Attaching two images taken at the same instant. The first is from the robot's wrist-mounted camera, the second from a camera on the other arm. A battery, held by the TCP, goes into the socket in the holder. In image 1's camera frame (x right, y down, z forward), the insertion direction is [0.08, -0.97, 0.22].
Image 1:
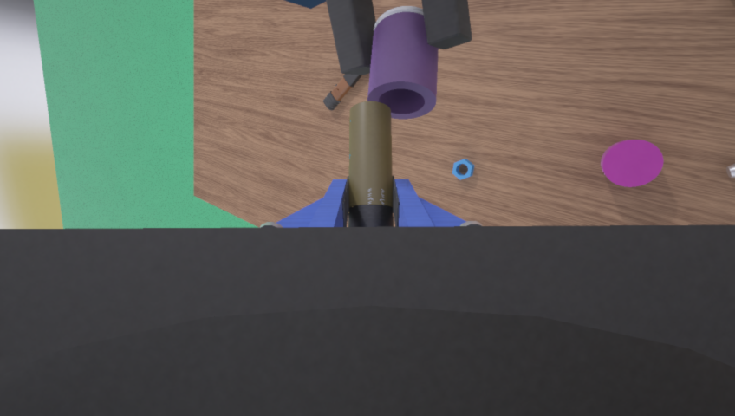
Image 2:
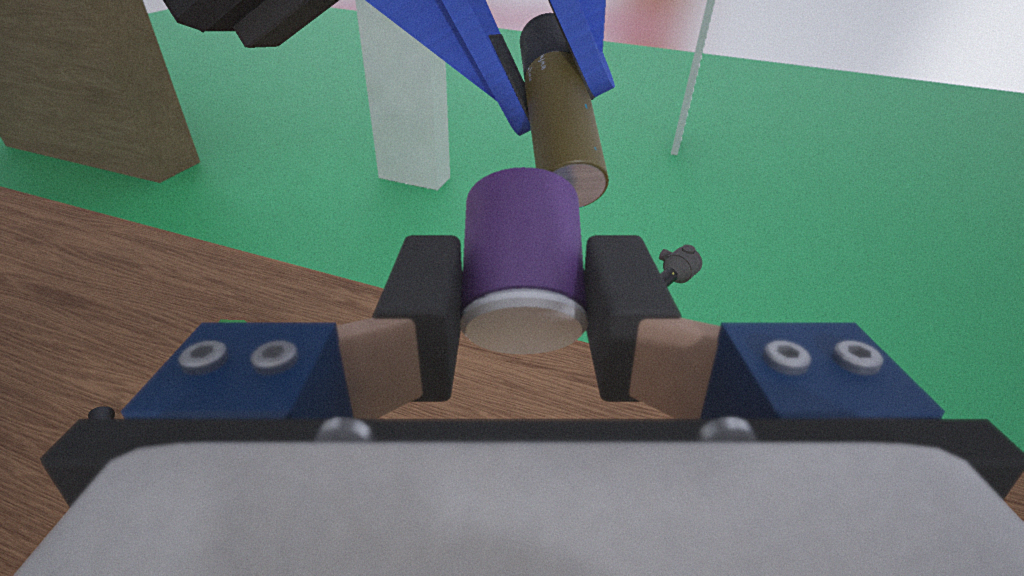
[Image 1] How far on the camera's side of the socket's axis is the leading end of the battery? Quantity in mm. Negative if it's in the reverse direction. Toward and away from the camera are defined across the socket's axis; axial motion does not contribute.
-3.0
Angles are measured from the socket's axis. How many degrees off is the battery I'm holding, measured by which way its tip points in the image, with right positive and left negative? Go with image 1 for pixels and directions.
-5°
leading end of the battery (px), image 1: (370, 111)
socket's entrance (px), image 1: (401, 102)
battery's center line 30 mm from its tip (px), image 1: (370, 195)
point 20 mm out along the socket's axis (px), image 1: (397, 158)
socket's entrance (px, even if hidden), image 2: (522, 205)
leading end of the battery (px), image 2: (573, 187)
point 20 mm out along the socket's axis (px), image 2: (521, 133)
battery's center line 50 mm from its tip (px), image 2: (547, 39)
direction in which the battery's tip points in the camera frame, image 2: [0.07, 0.85, -0.52]
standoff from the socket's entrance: 2.5 mm
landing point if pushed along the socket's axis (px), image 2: (574, 197)
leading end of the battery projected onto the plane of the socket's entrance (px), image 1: (370, 105)
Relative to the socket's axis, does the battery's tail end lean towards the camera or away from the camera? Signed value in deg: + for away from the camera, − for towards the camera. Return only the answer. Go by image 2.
2
